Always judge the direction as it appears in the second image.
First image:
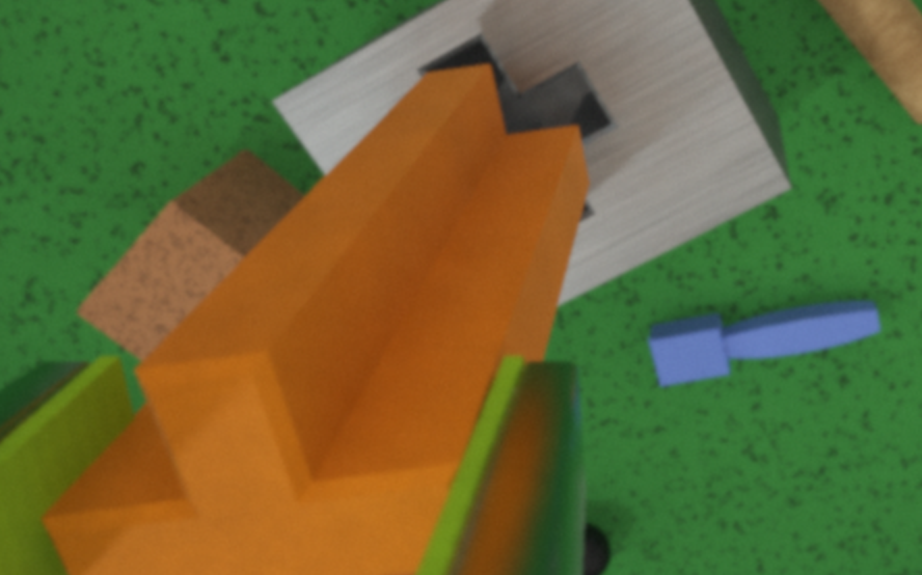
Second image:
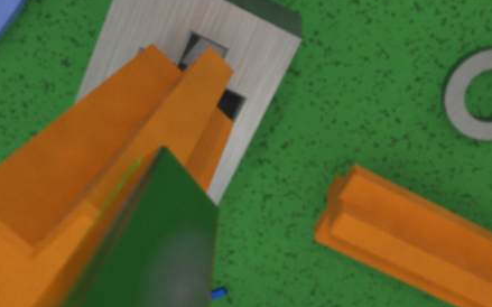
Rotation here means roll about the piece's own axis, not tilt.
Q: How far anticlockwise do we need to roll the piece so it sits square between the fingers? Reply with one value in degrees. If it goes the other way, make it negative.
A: -8
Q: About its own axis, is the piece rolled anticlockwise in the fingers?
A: yes
